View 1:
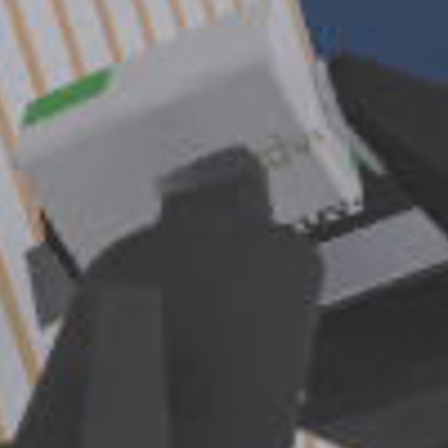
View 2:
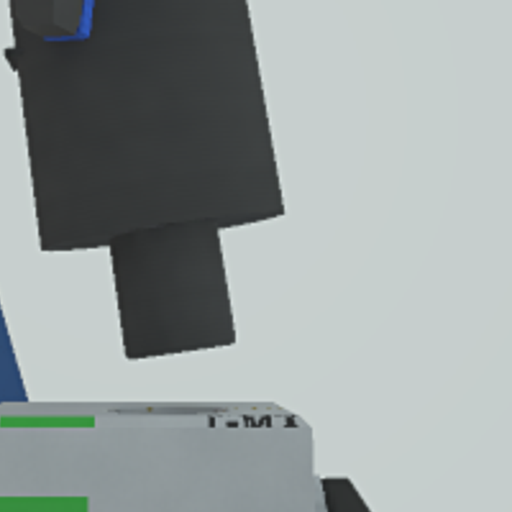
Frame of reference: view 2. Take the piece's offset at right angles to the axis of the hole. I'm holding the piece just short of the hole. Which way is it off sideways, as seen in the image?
Right.
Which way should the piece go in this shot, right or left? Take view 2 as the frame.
It should go left.
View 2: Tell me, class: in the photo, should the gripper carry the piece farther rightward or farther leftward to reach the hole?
It should carry it farther leftward.
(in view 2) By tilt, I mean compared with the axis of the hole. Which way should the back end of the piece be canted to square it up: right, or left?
It should be canted right.
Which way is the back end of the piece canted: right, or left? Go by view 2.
It's canted left.
